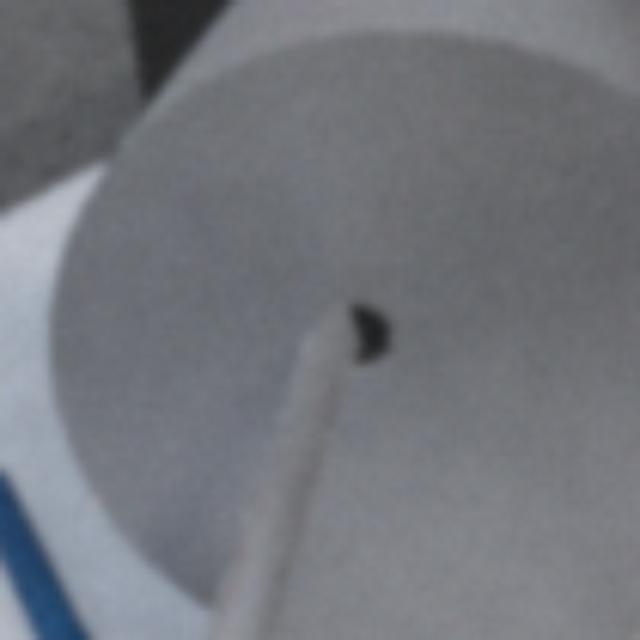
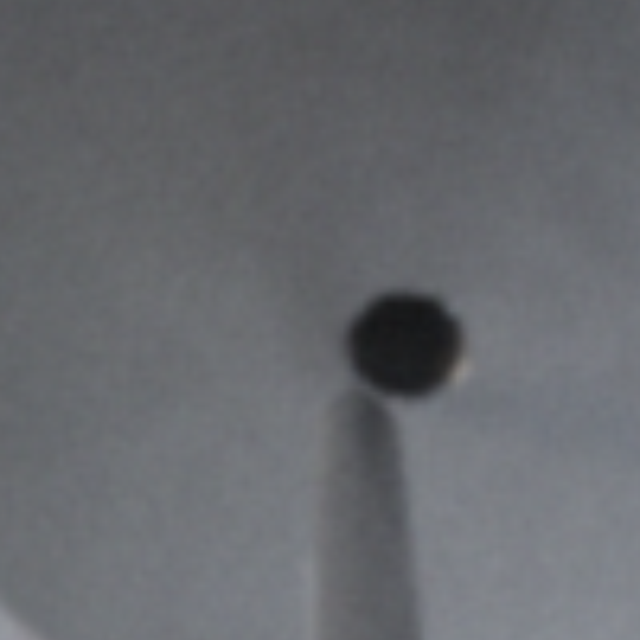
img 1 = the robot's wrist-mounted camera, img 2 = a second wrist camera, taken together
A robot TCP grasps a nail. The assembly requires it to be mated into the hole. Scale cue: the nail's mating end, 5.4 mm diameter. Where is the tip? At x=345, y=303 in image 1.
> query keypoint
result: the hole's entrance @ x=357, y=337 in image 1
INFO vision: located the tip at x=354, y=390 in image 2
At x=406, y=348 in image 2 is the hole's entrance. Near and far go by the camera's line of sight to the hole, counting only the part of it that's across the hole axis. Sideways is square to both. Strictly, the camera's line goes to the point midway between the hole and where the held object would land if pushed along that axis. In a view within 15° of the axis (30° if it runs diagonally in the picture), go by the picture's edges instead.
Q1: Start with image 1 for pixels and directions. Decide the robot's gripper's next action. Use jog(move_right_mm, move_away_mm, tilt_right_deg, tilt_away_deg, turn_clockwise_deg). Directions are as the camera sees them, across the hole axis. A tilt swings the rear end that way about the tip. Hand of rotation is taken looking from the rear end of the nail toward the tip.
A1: jog(2.4, 3.9, 0, 0, 0)
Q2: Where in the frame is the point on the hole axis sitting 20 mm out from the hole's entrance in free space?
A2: x=326, y=437
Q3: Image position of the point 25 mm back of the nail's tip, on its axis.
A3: x=304, y=429
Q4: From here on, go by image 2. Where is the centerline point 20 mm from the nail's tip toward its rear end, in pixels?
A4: x=360, y=515
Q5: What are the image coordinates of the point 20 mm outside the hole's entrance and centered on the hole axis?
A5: x=422, y=465
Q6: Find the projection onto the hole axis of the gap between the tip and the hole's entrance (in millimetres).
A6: 0.2
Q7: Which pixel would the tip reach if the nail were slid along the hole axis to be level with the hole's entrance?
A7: x=354, y=389
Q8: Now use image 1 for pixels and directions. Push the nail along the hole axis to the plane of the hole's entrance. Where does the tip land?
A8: x=346, y=302
